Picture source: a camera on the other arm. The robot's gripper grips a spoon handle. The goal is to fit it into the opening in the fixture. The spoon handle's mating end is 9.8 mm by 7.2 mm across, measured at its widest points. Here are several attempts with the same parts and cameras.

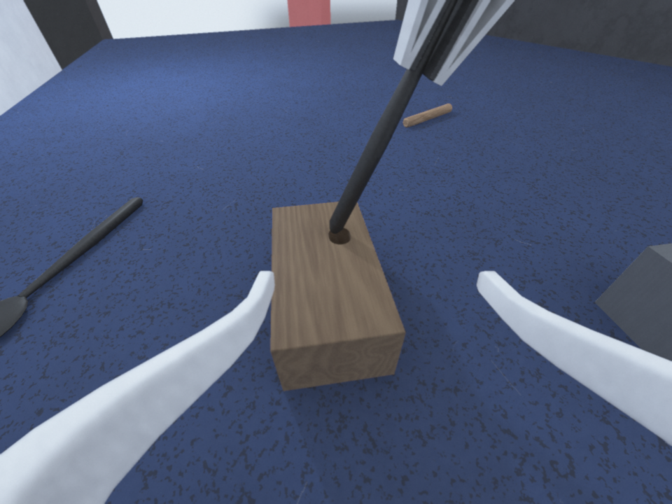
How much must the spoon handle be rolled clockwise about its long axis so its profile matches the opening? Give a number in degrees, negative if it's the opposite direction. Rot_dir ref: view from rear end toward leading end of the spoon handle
6
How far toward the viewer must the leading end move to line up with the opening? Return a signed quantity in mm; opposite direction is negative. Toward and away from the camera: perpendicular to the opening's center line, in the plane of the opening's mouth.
3.4
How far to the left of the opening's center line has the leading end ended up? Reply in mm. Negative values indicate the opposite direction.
3.4
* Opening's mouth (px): x=339, y=235
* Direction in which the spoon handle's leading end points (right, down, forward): [-0.38, 0.70, 0.61]

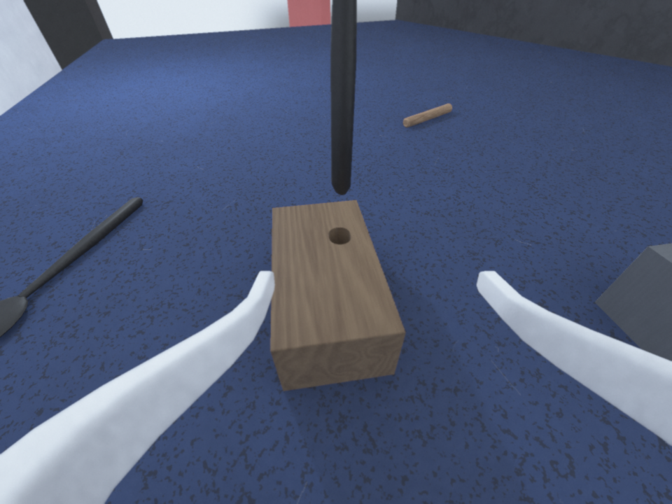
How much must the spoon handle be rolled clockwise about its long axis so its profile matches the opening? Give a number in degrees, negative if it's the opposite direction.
30
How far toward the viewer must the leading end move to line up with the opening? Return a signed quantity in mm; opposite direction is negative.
-2.3
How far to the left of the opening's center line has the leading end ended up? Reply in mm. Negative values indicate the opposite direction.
-0.6
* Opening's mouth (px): x=339, y=235
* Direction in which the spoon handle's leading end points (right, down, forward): [0.01, 0.71, 0.70]

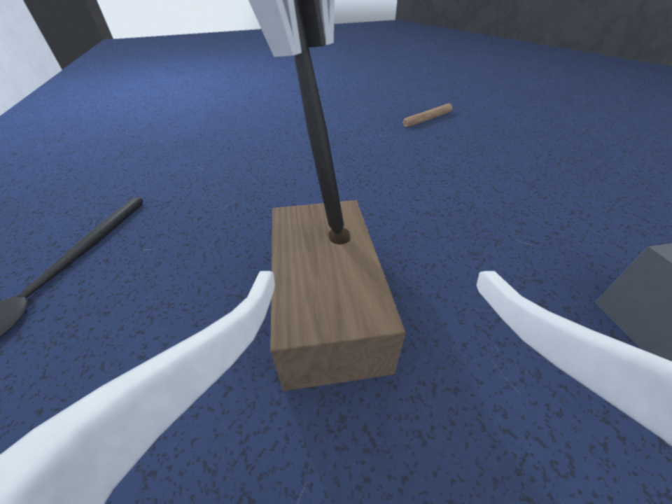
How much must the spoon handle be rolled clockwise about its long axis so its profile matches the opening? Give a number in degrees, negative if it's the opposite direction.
20
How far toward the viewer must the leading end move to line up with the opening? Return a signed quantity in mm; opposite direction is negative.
0.6
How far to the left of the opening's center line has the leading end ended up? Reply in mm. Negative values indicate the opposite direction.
1.2
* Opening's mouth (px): x=339, y=235
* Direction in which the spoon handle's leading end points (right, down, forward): [0.17, 0.76, 0.63]

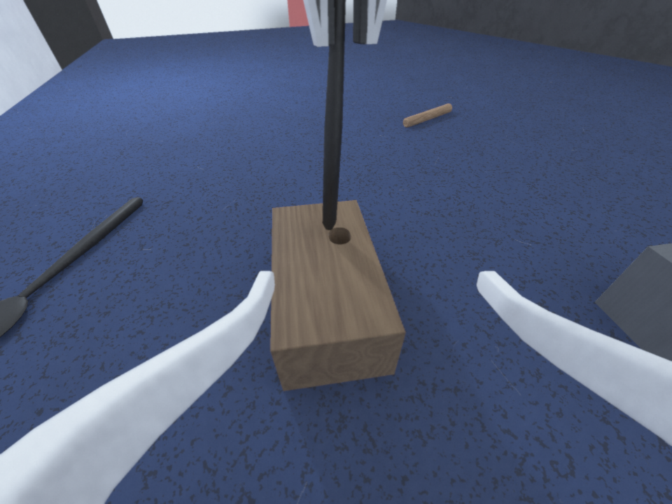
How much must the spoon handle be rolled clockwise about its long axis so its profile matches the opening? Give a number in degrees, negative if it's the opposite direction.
-17
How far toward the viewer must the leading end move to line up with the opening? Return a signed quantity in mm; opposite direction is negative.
2.4
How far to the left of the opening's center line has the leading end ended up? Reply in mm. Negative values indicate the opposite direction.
5.5
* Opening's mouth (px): x=339, y=235
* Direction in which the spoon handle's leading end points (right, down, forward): [-0.04, 0.72, 0.69]
